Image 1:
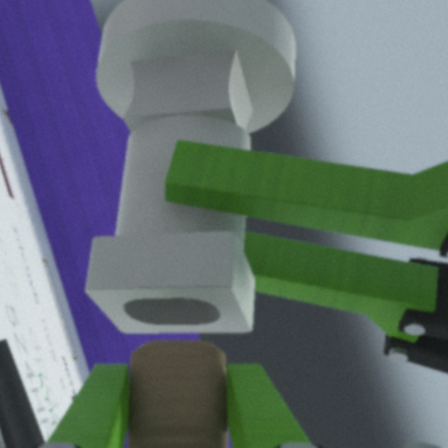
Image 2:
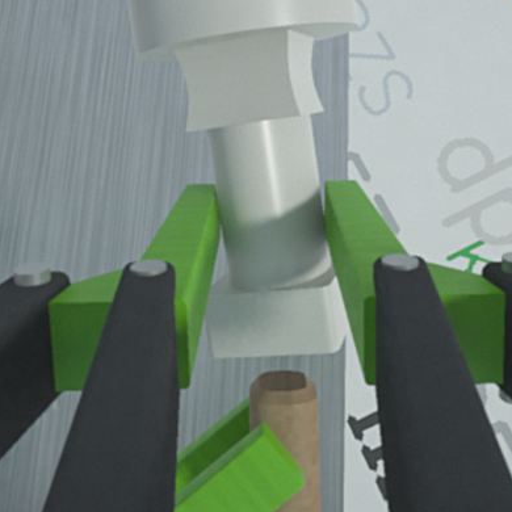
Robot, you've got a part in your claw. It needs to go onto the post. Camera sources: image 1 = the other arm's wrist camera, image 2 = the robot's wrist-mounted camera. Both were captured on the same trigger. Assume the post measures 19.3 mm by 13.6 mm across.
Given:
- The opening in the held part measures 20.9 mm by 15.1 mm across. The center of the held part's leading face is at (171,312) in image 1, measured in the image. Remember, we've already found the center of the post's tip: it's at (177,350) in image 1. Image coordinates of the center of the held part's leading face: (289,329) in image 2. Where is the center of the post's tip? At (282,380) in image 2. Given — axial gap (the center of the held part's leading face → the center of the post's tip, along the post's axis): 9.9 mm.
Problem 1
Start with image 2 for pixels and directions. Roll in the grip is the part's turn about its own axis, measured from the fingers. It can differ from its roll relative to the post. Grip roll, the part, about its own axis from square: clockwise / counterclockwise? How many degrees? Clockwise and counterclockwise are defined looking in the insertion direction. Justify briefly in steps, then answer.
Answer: Across its leading end, its midline runs from (230,333) to (350,326)
Square in the fingers, that would run from (228,337) to (350,321)
So it's rolled about 14° clockwise
Final answer: 14° clockwise
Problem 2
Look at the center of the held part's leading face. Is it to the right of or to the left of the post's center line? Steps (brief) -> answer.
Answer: Leading end at (289,329), post at (282,380)
Gap along the axis ≈ 9.9 mm
Pushed straight on, it lands at (290,378)
Its miss has a component of 8.1 px right
Scale that way ≈ 4.89 px/mm
Offset = 8.1 / 4.89 = 1.7 mm
Final answer: Right
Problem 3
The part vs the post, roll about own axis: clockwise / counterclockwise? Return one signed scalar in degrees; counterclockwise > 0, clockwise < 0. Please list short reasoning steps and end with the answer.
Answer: Across its leading end, its midline runs from (230,333) to (350,326)
Matched to the post, that would run from (228,338) to (350,321)
So it's rolled about 14° clockwise
Final answer: -14
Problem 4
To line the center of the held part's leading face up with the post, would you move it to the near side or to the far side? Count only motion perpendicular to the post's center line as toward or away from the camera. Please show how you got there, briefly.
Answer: Image 2: leading end at (289,329), post at (282,380)
Image 1: leading end at (171,312), post at (177,350)
Let g be the gap along the axis, d the offset away from image 2's camera, and s the offset to the right in image 2
s ≈ 1.7 mm
In image 2 it looks 9.9 mm out along the axis: 0.96 g + 0.26 d = 9.9
In image 1 it looks -1.3 mm across the axis (right is positive): -1.0 d + 0.01 s = -1.3
Solving: g = 10.0 mm, d = 1.3 mm
Final answer: Near side
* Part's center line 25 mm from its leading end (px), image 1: (181,210)
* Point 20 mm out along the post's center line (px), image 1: (177,267)
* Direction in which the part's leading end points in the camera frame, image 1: [-0.09, 0.92, -0.38]
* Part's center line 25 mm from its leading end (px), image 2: (271,210)
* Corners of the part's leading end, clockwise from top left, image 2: (250,311), (359,303), (338,353), (207,359)
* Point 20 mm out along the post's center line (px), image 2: (279,281)
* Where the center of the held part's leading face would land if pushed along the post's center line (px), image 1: (171,353)
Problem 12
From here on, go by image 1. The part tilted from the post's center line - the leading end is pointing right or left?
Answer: Left
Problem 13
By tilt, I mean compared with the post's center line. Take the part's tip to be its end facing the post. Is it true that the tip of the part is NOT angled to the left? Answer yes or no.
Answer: no
